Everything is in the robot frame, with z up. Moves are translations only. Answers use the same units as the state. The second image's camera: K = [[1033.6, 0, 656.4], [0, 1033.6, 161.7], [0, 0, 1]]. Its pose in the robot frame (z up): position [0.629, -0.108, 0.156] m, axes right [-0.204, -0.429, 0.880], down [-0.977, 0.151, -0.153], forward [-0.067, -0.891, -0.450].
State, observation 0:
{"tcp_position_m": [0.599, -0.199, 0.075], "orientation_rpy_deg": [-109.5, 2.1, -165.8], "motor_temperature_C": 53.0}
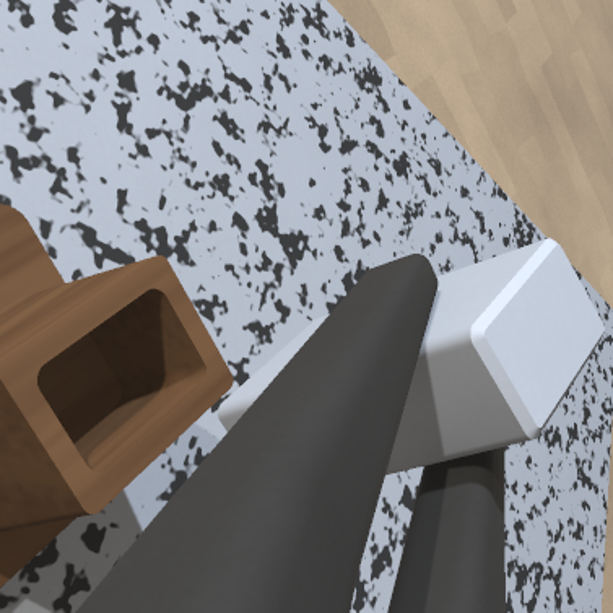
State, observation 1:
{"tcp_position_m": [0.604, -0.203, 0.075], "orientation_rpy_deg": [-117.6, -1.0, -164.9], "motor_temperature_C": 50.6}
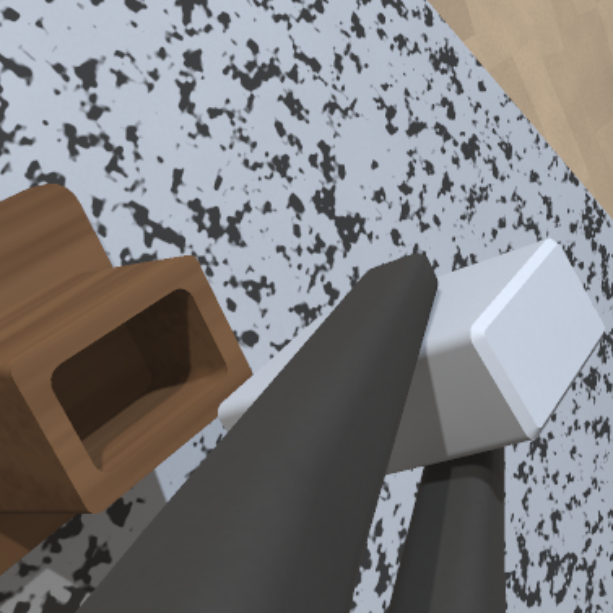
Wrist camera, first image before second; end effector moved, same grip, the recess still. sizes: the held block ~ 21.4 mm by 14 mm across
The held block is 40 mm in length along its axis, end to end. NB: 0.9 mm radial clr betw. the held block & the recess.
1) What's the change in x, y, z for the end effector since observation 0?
[0.005, -0.004, 0.000]
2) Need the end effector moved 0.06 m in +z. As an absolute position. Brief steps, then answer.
Now at [0.604, -0.203, 0.075]
Move by [0.000, 0.000, 0.060]
x: 0.604 + 0.000 = 0.604
y: -0.203 + 0.000 = -0.203
z: 0.075 + 0.060 = 0.135
Final answer: [0.604, -0.203, 0.135]
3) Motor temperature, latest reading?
50.6 C
